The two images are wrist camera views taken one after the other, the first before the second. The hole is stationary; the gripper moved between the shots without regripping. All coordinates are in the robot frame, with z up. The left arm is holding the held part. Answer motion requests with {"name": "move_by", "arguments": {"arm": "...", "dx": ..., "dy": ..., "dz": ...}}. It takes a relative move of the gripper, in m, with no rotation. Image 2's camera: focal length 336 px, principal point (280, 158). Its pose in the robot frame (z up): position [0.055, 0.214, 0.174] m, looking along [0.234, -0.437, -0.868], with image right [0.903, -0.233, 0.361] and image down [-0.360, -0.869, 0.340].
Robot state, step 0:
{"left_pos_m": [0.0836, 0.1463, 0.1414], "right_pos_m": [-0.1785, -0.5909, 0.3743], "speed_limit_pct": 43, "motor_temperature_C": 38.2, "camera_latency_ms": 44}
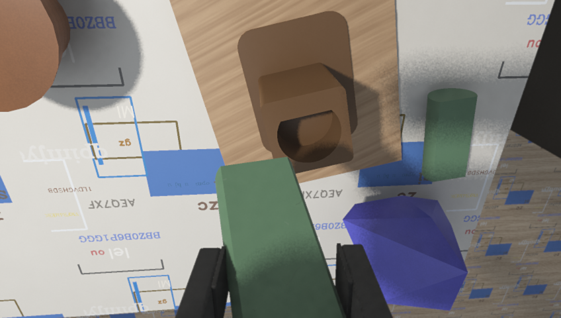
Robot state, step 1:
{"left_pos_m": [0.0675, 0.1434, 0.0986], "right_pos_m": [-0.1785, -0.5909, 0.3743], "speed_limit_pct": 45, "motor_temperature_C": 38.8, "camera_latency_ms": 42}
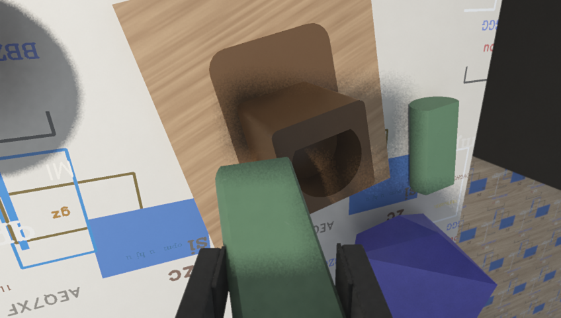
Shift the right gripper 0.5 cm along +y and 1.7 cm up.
{"name": "move_by", "arguments": {"arm": "right", "dx": 0.0000, "dy": 0.0050, "dz": 0.0170}}
